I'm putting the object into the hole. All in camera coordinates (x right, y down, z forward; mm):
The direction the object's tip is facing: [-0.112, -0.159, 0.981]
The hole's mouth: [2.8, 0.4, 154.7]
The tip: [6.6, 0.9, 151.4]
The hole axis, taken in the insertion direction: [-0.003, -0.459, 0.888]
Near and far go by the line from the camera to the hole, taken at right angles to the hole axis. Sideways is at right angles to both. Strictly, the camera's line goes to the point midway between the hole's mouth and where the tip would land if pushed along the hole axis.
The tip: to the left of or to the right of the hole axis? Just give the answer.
Right
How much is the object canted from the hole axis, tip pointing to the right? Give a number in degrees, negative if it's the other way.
-8
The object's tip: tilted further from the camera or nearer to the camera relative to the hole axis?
Further
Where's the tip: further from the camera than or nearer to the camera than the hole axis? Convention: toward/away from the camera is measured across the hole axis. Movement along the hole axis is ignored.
Nearer
